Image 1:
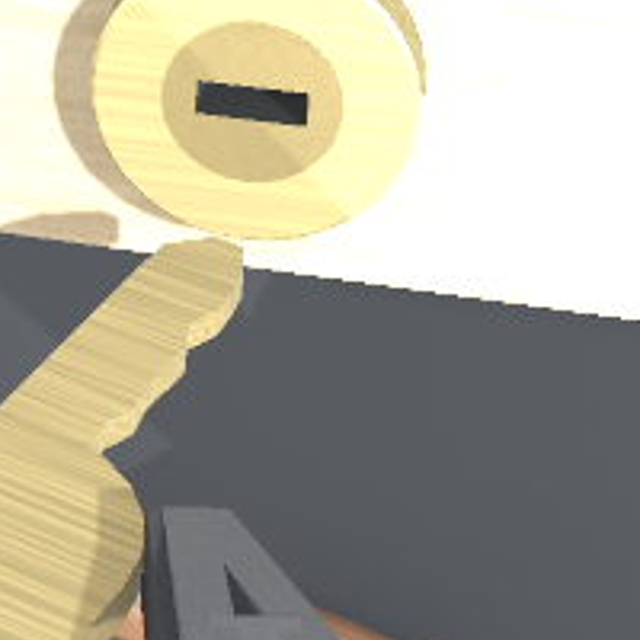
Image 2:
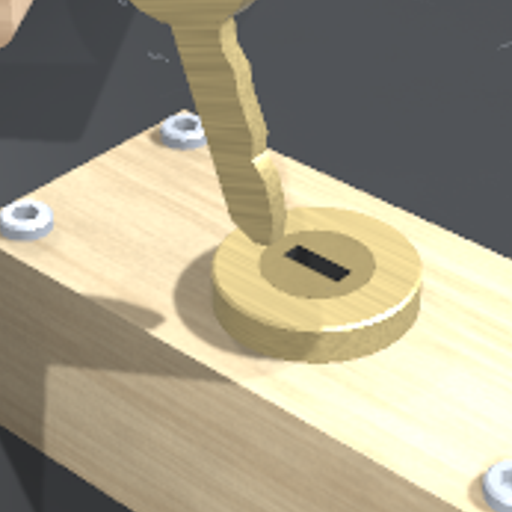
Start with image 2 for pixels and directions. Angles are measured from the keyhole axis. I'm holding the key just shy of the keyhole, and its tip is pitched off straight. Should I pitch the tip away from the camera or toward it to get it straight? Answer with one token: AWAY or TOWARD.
AWAY
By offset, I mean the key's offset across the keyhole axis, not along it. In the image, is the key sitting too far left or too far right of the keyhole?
Left
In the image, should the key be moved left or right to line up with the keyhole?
Right
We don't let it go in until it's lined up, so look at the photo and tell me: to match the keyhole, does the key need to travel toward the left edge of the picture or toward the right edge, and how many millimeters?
Toward the right edge, 5.7 mm
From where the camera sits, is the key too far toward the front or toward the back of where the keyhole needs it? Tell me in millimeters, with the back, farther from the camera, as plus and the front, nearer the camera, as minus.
-6.7 mm
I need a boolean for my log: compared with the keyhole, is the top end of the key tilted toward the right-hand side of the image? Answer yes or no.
no
